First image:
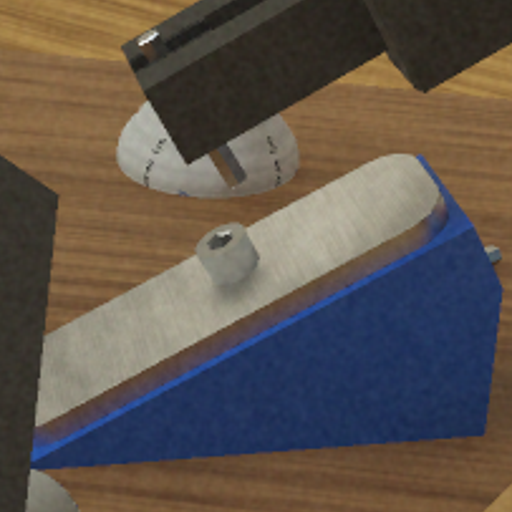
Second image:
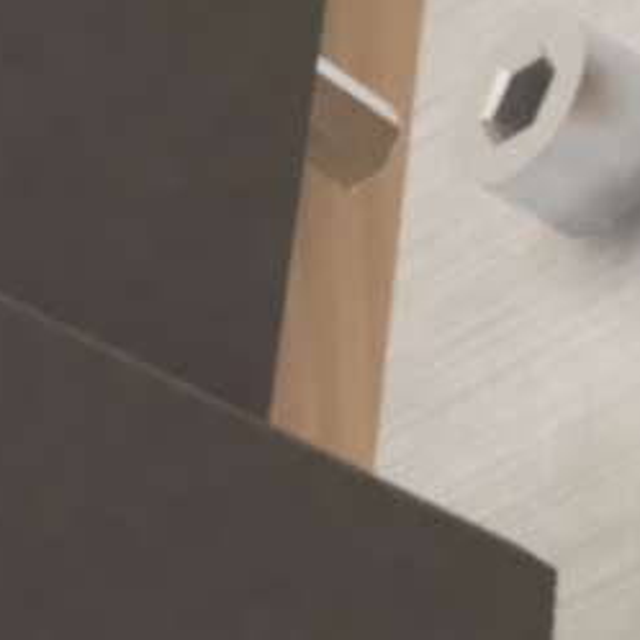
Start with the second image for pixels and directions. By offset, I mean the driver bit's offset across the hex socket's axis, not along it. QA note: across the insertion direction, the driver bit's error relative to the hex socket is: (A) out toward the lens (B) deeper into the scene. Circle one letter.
A
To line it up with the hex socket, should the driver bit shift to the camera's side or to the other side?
the other side
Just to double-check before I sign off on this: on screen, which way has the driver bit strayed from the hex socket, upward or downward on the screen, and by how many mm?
Downward, 5.8 mm
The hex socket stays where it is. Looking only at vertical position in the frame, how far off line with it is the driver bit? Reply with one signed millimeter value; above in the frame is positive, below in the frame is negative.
-5.8 mm
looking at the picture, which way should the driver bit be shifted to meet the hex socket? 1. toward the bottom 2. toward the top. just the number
2
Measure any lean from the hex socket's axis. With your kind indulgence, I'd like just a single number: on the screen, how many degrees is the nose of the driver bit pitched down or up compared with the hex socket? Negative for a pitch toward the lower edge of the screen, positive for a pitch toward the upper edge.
-5.0°
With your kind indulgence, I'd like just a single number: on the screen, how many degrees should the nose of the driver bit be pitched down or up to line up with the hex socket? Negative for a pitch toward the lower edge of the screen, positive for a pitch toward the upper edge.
+5.0°
